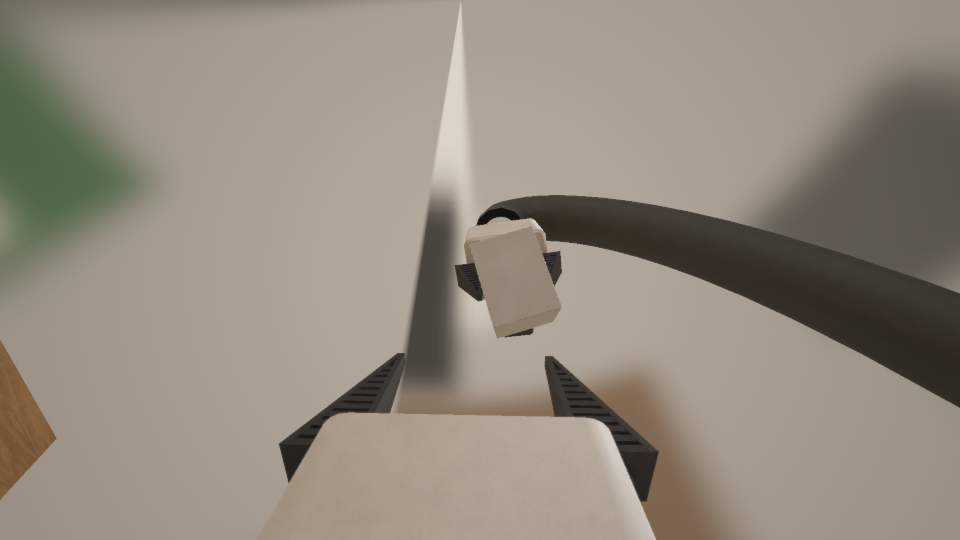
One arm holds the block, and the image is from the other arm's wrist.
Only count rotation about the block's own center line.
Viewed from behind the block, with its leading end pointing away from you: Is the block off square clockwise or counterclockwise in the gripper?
Clockwise
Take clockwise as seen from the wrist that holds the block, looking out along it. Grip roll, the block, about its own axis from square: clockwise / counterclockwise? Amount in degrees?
Clockwise, 9°
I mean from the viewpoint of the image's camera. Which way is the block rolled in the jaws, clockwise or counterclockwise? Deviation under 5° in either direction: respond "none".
Counterclockwise
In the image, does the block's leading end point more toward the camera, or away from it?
Toward
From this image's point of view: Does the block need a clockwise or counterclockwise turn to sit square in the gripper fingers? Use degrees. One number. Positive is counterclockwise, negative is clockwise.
-9
